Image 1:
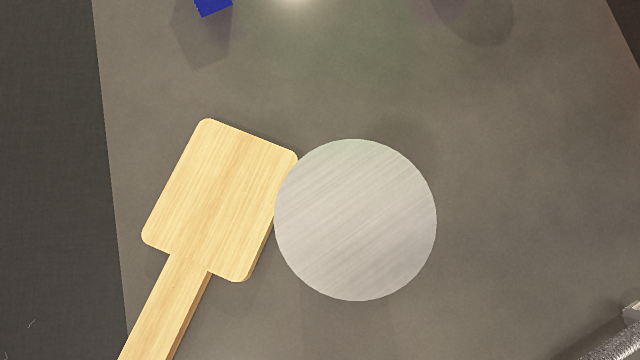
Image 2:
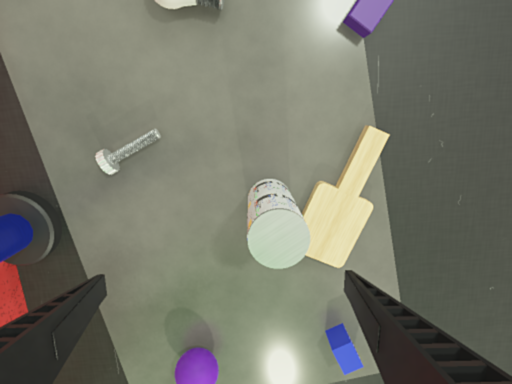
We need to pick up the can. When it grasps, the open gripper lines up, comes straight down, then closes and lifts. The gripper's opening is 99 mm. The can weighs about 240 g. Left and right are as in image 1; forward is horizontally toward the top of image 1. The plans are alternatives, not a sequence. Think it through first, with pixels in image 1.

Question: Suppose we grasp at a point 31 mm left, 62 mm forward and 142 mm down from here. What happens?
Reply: Open fingertips: [226, 146] and [499, 142]
Their height above the table: 126 mm
Way in: clear.
The fingers overlap it by 8 mm from their tips.
They meet a corner or a slope.
That's too steep for friction to hold.
Answer: It slips out as the fingers close.

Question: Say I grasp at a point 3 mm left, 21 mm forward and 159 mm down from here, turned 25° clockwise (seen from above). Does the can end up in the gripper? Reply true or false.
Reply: Open fingertips: [316, 207] and [561, 317]
Their height above the table: 109 mm
Way in: a finger hits the can at [308, 206].
Answer: false

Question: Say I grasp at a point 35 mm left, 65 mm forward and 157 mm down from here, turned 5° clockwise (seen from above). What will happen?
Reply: Open fingertips: [227, 141] and [473, 157]
Their height above the table: 111 mm
Way in: clear.
The fingers overlap it by 23 mm from their tips.
They meet a corner or a slope.
That's too steep for friction to hold.
Answer: It slips out as the fingers close.

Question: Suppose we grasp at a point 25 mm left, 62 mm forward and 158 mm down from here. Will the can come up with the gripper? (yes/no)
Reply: Open fingertips: [250, 159] and [496, 156]
Their height above the table: 110 mm
Way in: clear.
The fingers overlap it by 24 mm from their tips.
They meet a corner or a slope.
That's too steep for friction to hold.
Answer: no

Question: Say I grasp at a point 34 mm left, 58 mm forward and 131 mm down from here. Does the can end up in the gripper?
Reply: Open fingertips: [209, 145] and [507, 141]
Their height above the table: 137 mm
Way in: clear.
Between the pads: nothing. They close 3 mm short of it.
Answer: No.

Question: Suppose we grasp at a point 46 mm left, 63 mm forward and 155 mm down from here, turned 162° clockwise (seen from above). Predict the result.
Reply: Open fingertips: [199, 191] and [437, 115]
Their height above the table: 114 mm
Way in: clear.
The fingers overlap it by 20 mm from their tips.
They meet a corner or a slope.
That's too steep for friction to hold.
Answer: It slips out as the fingers close.
